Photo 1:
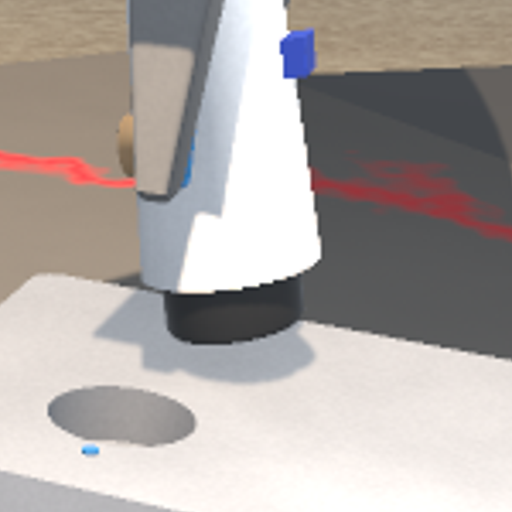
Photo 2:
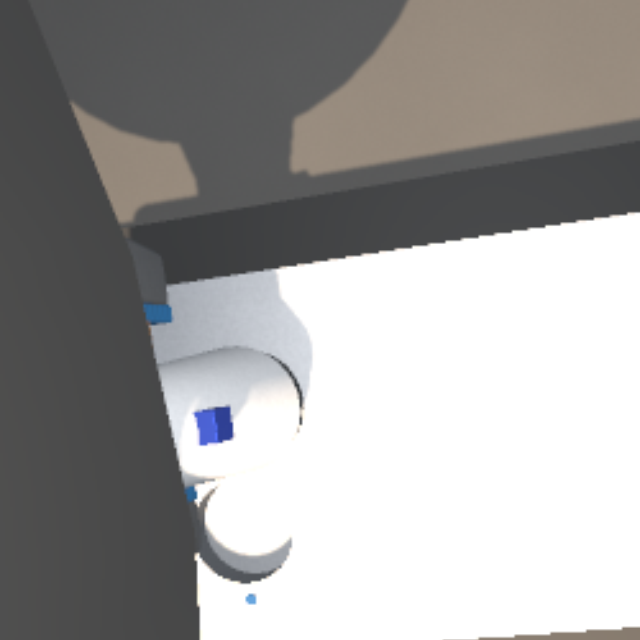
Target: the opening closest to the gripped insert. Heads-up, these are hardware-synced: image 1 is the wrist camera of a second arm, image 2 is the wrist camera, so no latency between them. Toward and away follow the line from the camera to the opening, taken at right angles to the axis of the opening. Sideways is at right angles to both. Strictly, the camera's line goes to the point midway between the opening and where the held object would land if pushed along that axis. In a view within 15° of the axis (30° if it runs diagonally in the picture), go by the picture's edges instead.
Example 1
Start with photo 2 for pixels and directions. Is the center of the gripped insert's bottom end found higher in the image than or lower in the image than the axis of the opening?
Higher

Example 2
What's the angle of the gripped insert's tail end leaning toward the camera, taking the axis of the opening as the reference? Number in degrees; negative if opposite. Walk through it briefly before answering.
Tip at (258,404)
20 mm back along its center line: (191,421)
If it were straight, that would be at (223,414)
The difference has a component of 32.6 px away from the camera
At about 6.84 px/mm, that's 32.6 / 6.84 = 4.8 mm
Its tail end leans asin(4.8 / 20) = 14° that way, so its tip points toward the camera
Final answer: -14

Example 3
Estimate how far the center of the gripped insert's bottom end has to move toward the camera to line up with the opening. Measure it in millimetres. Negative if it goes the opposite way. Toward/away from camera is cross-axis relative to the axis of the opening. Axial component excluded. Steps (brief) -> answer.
Photo 2: tip at (258,404), opening at (242,532)
Photo 1: tip at (235,322), opening at (121,415)
Let g be the gap along the axis, d the offset away from photo 2's camera, and s the offset downward in photo 2
s ≈ -17.1 mm
In photo 2 it looks -14.2 mm out along the axis: 0.32 g + 0.93 d + 0.15 s = -14.2
In photo 1 it looks 12.7 mm out along the axis: 0.92 g - 0.04 d - 0.39 s = 12.7
Solving: g = 5.9 mm, d = -14.5 mm
Final answer: -14.5
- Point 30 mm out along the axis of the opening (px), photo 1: (153,159)
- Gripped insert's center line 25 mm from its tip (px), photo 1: (214,116)
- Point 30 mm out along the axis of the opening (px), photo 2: (186,575)
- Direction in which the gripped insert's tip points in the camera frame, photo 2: [0.43, -0.15, 0.89]
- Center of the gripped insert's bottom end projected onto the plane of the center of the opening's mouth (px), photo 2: (266,401)
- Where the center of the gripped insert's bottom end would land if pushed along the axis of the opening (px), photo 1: (228,367)

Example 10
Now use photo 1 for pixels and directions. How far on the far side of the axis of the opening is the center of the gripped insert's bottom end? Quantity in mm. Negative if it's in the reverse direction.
19.0

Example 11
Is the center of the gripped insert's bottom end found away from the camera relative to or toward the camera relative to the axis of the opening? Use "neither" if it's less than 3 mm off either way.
Away
